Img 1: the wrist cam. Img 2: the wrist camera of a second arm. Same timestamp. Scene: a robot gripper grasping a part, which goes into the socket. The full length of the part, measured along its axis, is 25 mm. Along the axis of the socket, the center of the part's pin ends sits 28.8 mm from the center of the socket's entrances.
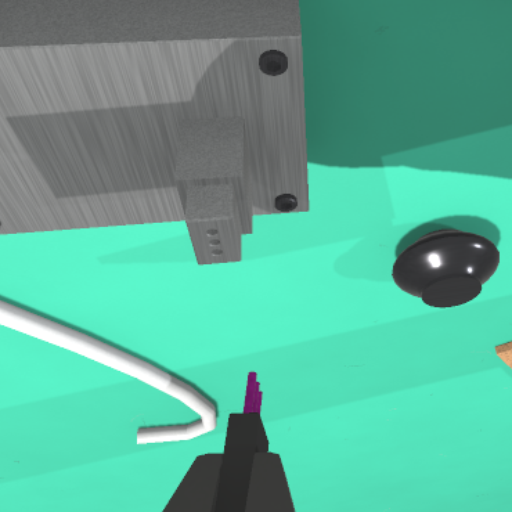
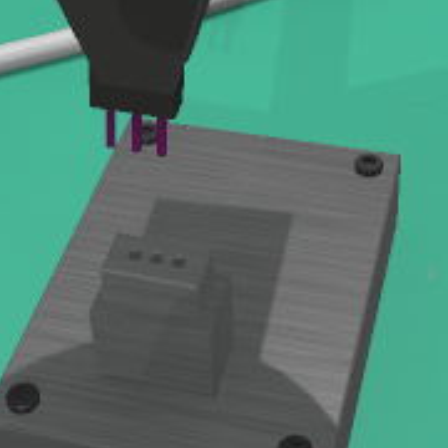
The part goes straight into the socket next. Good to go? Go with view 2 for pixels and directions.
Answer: No. Swing the part's rear end 5.3 degrees to the left and 5.5 degrees toward the viewer, pivoting on its leading end. Roll it 2.9 degrees clockwise, as seen from its rear end. Move the part 1 mm to the right and 8 mm away from the viewer. Then push it straight in.

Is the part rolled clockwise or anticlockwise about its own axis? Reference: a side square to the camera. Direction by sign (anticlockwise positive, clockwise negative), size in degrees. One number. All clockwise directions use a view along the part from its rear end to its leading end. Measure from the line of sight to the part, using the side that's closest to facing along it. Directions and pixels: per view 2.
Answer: -15.1
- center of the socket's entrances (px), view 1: [214, 243]
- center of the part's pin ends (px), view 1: [255, 383]
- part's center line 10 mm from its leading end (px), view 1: [247, 446]
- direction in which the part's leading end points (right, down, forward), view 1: [-0.02, -0.72, 0.70]
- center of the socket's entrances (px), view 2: [156, 257]
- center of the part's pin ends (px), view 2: [136, 149]
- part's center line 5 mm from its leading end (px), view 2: [136, 118]
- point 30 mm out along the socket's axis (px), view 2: [140, 105]
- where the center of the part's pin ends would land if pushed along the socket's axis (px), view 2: [152, 296]
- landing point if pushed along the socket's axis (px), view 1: [254, 234]

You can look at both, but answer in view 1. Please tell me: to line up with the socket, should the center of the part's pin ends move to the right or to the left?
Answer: left

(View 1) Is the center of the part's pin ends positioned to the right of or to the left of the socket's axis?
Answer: right
